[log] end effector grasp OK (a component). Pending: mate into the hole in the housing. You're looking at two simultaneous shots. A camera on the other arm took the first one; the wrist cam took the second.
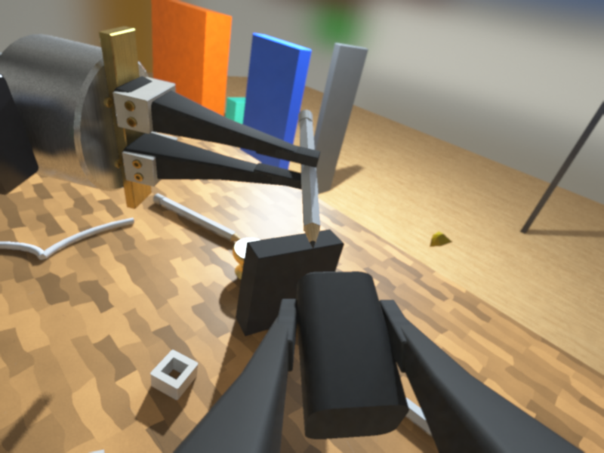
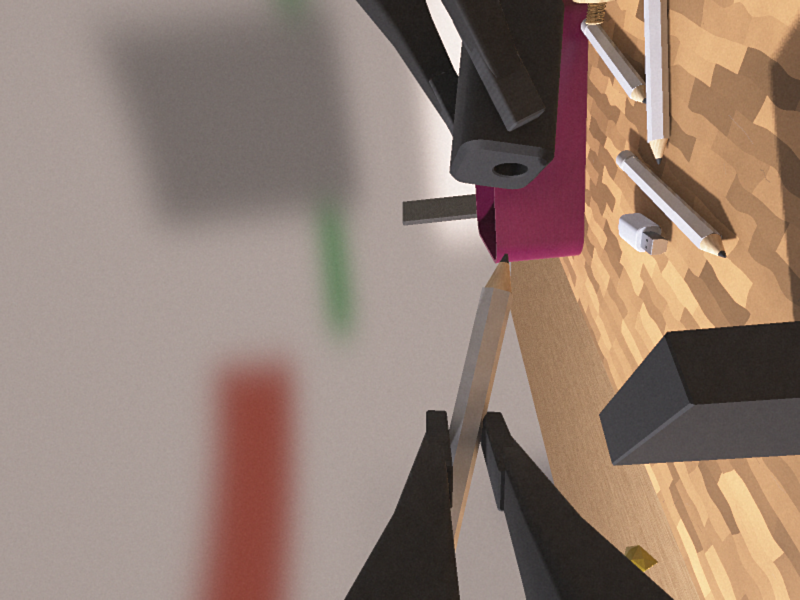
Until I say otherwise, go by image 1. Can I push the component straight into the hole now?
No. Swing the component's back end 3 degrees left and 7 degrees to the far side, pivoting on its leading end. Shift the component 3.4 mm right and 0.9 mm to the far side. Then guide it straight in.
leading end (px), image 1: (312, 247)
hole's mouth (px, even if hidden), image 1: (327, 295)
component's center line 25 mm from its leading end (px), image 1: (310, 206)
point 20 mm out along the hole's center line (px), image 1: (322, 257)
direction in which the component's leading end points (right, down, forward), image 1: [0.03, 0.78, -0.63]
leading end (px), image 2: (506, 253)
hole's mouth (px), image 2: (510, 170)
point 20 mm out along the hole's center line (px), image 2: (505, 235)
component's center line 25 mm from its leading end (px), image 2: (486, 340)
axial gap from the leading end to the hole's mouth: 26.2 mm
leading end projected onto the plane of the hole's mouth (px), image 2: (513, 165)
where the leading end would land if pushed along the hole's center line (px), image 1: (319, 295)
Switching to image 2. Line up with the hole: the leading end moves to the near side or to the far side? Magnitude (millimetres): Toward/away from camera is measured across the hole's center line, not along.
3.4 mm to the far side
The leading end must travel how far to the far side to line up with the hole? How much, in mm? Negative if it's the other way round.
3.4
